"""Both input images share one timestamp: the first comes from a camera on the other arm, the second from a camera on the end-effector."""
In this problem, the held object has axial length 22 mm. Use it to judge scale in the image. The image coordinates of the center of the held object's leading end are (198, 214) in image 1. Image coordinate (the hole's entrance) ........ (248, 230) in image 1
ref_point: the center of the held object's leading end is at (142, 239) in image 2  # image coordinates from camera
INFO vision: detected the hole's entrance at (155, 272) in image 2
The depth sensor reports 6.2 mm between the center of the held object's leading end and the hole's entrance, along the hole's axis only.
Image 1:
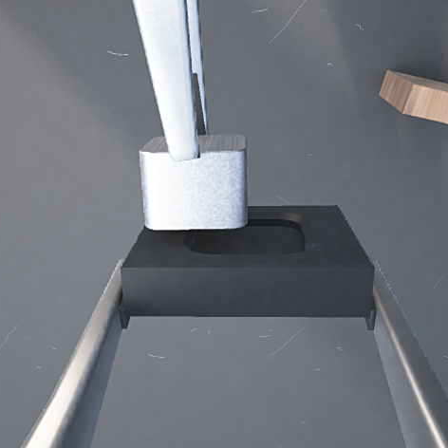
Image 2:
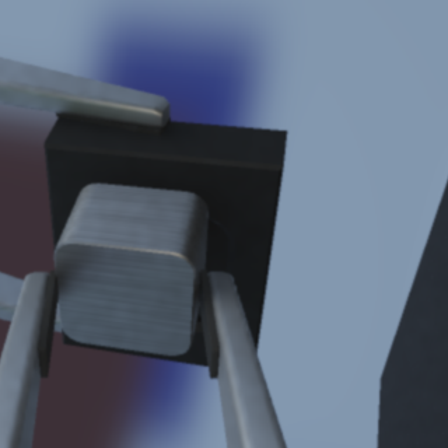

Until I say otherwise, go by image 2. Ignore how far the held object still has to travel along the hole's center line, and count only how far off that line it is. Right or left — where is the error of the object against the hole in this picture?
Left

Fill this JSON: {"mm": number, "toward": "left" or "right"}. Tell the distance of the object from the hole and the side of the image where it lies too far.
{"mm": 5, "toward": "left"}

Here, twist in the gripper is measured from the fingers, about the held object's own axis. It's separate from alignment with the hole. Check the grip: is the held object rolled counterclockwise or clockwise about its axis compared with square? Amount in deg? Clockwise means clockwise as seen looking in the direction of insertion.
Counterclockwise, 1°

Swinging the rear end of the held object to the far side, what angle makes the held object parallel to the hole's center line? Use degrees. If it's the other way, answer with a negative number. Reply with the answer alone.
0

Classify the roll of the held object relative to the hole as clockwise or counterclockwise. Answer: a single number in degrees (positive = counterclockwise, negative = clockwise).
0

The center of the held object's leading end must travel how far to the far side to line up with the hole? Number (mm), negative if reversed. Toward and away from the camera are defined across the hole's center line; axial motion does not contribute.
15

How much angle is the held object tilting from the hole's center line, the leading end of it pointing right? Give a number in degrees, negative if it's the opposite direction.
0
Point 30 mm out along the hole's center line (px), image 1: (248, 135)
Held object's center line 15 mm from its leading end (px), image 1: (196, 166)
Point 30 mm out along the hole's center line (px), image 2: (131, 357)
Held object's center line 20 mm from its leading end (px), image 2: (125, 294)
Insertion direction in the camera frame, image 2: [0.26, -0.63, 0.73]
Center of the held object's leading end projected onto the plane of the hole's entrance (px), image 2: (147, 223)
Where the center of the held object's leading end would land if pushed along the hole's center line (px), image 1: (199, 233)
